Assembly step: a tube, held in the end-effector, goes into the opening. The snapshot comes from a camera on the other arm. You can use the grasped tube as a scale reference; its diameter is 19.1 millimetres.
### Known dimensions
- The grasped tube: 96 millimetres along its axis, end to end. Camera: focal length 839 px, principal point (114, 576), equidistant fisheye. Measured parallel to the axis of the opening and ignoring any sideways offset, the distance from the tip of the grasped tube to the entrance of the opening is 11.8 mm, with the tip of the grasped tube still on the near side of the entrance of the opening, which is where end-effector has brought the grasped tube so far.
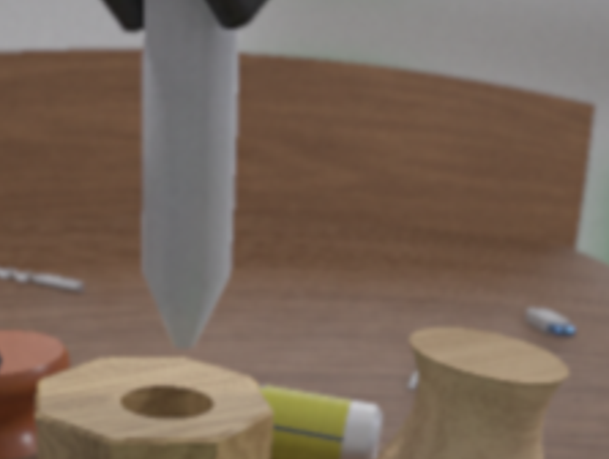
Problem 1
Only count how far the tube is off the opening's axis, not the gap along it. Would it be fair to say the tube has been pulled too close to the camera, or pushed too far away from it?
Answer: pushed
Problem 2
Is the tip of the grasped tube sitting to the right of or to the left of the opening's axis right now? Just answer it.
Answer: right
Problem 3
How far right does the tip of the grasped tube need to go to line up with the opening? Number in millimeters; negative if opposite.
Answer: -3.3
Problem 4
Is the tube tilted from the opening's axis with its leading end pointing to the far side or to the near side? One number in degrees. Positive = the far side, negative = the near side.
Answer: 0
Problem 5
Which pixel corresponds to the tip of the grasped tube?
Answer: (183, 345)
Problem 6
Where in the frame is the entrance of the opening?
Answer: (167, 401)
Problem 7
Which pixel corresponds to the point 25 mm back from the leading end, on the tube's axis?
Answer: (187, 236)
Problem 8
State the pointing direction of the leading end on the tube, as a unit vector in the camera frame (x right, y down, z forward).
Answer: [0.00, 0.84, 0.55]
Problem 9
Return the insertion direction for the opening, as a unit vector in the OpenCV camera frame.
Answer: [0.00, 0.84, 0.55]
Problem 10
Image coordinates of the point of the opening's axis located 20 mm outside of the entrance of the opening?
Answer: (169, 316)
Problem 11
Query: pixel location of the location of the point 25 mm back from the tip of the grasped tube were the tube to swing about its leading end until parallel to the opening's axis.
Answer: (187, 236)
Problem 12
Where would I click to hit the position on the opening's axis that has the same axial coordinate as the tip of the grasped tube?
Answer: (168, 352)
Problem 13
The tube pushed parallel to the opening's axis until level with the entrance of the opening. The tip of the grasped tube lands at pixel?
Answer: (182, 393)
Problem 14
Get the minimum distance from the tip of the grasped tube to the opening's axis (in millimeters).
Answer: 6.3 mm
